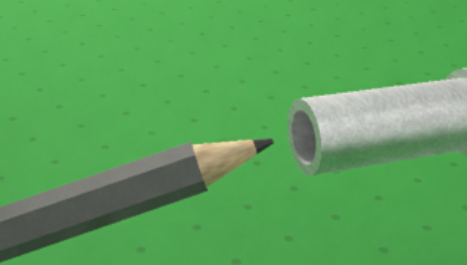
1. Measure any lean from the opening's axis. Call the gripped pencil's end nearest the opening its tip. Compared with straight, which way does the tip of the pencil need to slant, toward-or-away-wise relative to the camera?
Away from the camera

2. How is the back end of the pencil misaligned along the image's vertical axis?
Tilted down
